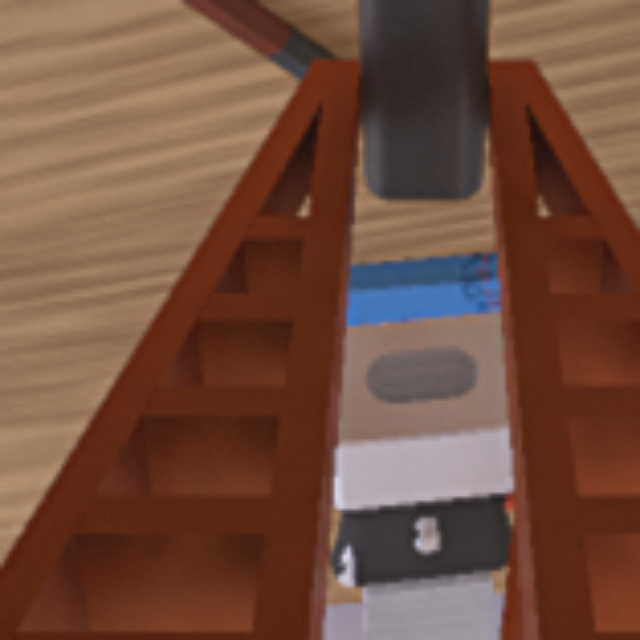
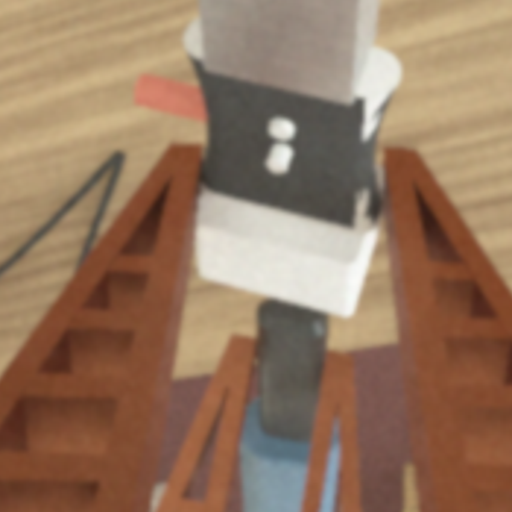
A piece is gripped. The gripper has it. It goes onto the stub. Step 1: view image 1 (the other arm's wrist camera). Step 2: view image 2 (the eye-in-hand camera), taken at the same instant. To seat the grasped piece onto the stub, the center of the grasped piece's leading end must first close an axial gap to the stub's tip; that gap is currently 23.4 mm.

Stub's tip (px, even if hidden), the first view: (423, 188)
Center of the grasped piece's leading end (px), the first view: (422, 375)
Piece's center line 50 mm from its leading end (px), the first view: (425, 609)
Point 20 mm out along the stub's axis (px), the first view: (423, 320)
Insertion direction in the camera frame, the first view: [0.00, -0.73, -0.68]
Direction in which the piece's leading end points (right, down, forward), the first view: [-0.01, -0.73, -0.68]
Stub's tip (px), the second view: (292, 311)
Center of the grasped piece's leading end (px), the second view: (289, 249)
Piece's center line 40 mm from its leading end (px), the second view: (291, 24)
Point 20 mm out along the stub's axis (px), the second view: (294, 236)
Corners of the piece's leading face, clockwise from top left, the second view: (234, 186), (380, 223), (350, 319), (196, 276)
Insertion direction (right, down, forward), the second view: [0.00, 0.60, 0.80]
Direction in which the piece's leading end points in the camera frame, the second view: [0.00, 0.61, 0.80]
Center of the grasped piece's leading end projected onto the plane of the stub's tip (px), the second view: (288, 337)
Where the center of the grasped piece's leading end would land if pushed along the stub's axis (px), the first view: (422, 224)
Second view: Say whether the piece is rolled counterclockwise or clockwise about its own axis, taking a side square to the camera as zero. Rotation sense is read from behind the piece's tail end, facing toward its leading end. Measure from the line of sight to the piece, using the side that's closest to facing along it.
Clockwise
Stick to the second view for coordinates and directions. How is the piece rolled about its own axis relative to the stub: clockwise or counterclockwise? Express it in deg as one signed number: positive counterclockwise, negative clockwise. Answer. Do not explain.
-7
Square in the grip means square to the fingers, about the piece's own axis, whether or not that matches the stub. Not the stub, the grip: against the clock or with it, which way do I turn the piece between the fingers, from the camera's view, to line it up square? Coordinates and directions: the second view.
against
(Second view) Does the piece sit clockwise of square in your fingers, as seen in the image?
Yes
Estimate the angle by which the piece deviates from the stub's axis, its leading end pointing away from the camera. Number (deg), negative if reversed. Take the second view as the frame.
0
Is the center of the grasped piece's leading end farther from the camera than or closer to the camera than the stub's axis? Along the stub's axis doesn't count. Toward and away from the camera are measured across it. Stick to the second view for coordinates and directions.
Closer
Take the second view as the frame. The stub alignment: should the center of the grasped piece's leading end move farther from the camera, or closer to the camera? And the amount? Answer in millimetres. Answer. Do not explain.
Farther, 4 mm
